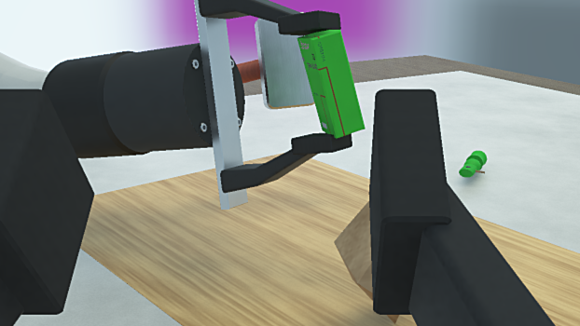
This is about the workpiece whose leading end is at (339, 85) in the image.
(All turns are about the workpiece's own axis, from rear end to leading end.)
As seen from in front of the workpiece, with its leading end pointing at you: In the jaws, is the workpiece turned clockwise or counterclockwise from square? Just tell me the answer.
Counterclockwise
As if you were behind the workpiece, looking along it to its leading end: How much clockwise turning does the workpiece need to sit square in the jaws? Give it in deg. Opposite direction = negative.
-11
